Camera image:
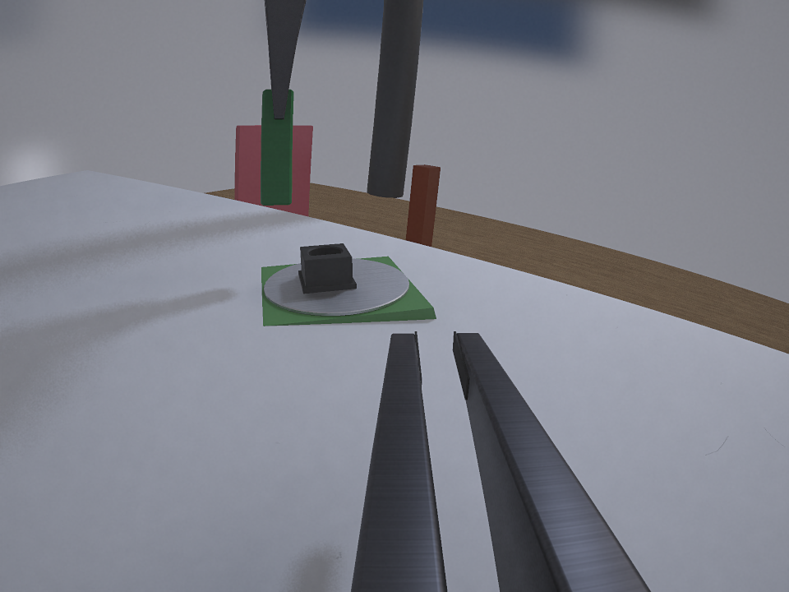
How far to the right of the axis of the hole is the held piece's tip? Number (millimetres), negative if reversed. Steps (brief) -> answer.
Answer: Tip at (276, 204), hole at (325, 251)
Gap along the axis ≈ 27.1 mm
Pushed straight in, it lands at (278, 243)
Its miss has a component of 45.8 px to the left
Scale that way ≈ 1.51 px/mm
Offset = 45.8 / 1.51 = 30.3 mm
So: -30.3
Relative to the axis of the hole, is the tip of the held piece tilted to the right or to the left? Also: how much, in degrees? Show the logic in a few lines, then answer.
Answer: Tip at (276, 204)
50 mm back along its center line: (277, 130)
If it were straight, that would be at (273, 129)
The difference has a component of 3.2 px to the right
At about 1.53 px/mm, that's 3.2 / 1.53 = 2.1 mm
Its back end leans asin(2.1 / 50) = 2° that way, so its tip points to the left
So: left, 2 degrees
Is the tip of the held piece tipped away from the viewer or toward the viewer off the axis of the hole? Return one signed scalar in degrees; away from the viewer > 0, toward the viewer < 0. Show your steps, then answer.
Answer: If it were straight, the held piece would be seen about 79° from end-on
It's seen about 87° from end-on
Its back end leans 87 - 79 = 8° away from the viewer, so its tip points toward the viewer
So: -8
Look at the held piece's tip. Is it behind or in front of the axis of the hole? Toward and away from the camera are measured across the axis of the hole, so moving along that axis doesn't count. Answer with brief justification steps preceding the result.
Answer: Tip at (276, 204), hole at (325, 251)
Gap along the axis ≈ 27.1 mm
Pushed straight in, it lands at (278, 243)
Its miss has a component of 10.3 px away from the viewer
Scale that way ≈ 0.44 px/mm
Offset = 10.3 / 0.44 = 23.4 mm
So: behind
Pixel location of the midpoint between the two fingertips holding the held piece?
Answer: (279, 121)
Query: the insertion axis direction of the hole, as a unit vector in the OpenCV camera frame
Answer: [-0.02, 0.92, 0.40]
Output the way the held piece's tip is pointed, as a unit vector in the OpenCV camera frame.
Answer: [-0.02, 0.97, 0.25]
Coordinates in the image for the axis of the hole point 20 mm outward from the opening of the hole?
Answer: (323, 220)
